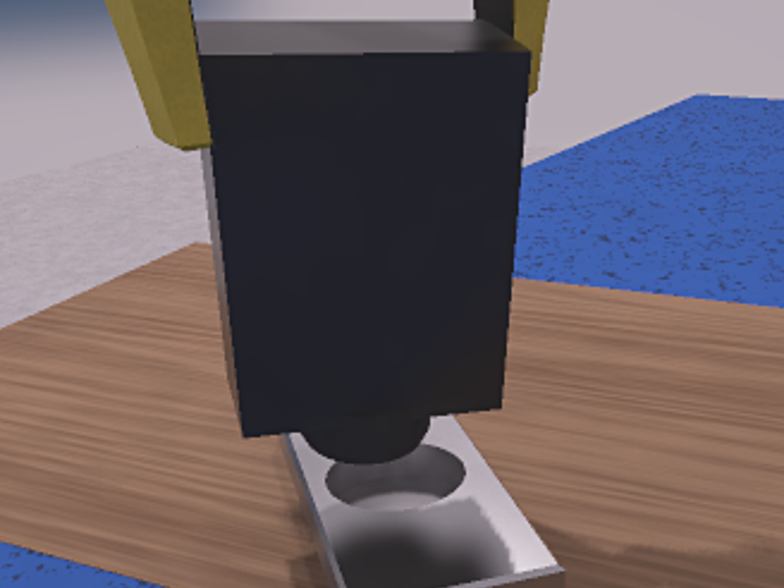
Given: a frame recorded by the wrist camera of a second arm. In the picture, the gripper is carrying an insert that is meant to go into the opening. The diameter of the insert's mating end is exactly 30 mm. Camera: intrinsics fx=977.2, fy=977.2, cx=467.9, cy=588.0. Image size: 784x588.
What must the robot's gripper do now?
Swing the insert's rear end 4 degrees to the left and 5 degrees further from the camera, pivoting on its tip. Move the insert 0.0064 m to the right and 0.0072 m further from the camera. Then slide it straight in.
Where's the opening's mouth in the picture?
x=395, y=474
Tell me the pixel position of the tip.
x=364, y=432
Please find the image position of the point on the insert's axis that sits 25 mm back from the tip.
x=362, y=329
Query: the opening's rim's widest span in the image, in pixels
140
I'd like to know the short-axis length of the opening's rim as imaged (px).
67
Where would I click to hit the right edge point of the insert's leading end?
x=422, y=431
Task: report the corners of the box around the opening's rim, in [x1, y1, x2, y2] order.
[325, 442, 465, 510]
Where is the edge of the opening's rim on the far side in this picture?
x=391, y=442
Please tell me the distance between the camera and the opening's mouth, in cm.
24.0 cm
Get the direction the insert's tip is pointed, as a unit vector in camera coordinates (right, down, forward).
[-0.05, 0.76, 0.65]
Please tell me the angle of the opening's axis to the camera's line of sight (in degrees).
61
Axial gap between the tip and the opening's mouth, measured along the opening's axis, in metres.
0.0154 m
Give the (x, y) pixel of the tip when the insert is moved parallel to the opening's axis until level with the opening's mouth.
x=370, y=491
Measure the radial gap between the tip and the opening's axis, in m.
0.0096
